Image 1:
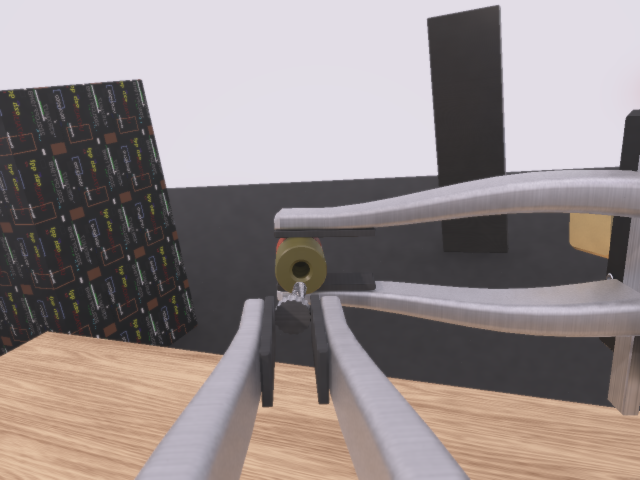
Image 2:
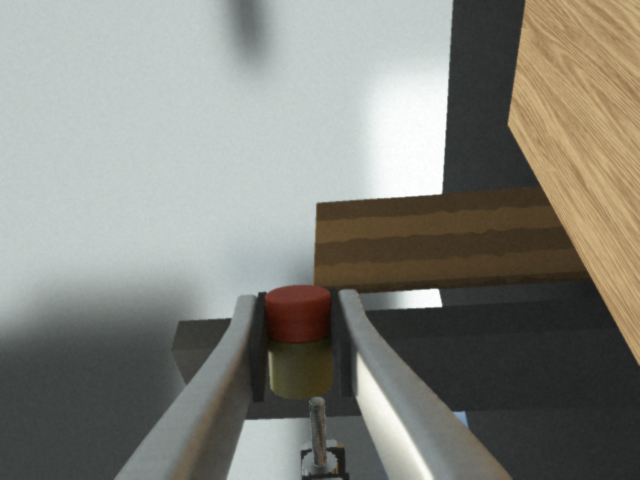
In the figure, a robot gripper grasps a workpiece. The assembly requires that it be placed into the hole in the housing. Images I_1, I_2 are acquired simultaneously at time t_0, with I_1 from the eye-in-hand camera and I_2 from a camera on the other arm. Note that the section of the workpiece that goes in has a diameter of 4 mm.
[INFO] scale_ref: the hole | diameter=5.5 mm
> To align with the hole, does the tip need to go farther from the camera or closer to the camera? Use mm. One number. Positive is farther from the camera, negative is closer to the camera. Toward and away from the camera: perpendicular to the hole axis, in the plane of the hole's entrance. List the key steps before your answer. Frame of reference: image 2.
Image 2: tip at [317, 401], hole at [301, 384]
Image 1: tip at [300, 287], hole at [301, 270]
Let g be the gap along the axis, d the offset away from image 2's camera, and s the offset to the right in image 2
s ≈ 3.6 mm
In image 2 it looks 4.2 mm out along the axis: 0.9 g - 0.44 d + 0.01 s = 4.2
In image 1 it looks -0.8 mm across the axis (right is positive): -1.0 d - 0.05 s = -0.8
Solving: g = 4.9 mm, d = 0.6 mm
=> -0.6

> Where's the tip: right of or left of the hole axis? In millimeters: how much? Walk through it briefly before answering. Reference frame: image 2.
Tip at [317, 401], hole at [301, 384]
Gap along the axis ≈ 4.9 mm
Pushed straight in, it lands at [316, 383]
Its miss has a component of 14.5 px right
Scale that way ≈ 3.97 px/mm
Offset = 14.5 / 3.97 = 3.7 mm
=> 3.7 mm right

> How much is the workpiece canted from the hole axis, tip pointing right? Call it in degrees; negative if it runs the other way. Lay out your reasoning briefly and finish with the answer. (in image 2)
Tip at [317, 401]
20 mm back along its center line: [319, 466]
If it were straight, that would be at [320, 471]
The difference has a component of 0.2 px right
At about 3.79 px/mm, that's 0.2 / 3.79 = 0.1 mm
Its back end leans asin(0.1 / 20) = 0° that way
=> 0

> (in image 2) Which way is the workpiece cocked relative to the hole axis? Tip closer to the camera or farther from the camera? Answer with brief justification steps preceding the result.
Tip at [317, 401]
20 mm back along its center line: [319, 466]
If it were straight, that would be at [320, 471]
The difference has a component of 5.3 px farther from the camera
At about 2.33 px/mm, that's 5.3 / 2.33 = 2.3 mm
Its back end leans asin(2.3 / 20) = 7° that way, so its tip points closer to the camera
=> Closer
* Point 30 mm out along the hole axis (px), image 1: [304, 307]
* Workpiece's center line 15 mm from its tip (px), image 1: [295, 306]
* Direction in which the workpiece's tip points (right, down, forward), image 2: [-0.04, -0.96, -0.29]
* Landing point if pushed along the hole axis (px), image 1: [299, 282]
